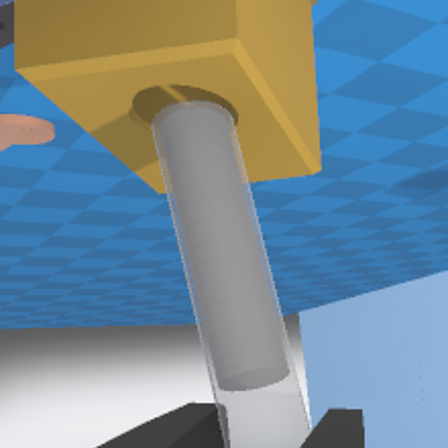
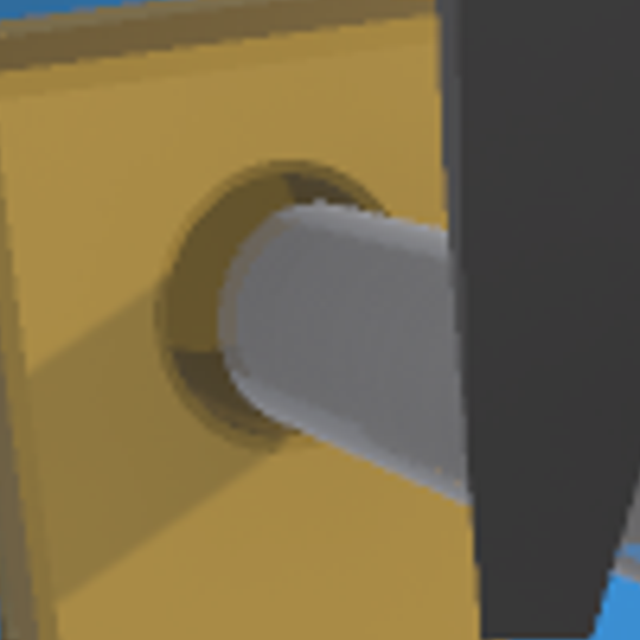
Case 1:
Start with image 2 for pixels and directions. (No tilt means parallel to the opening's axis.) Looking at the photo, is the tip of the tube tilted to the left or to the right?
To the left.
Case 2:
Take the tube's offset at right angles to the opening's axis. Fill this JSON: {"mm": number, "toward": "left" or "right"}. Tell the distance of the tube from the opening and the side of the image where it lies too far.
{"mm": 2, "toward": "right"}
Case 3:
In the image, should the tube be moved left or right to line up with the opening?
Left
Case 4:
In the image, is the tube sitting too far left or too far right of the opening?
Right
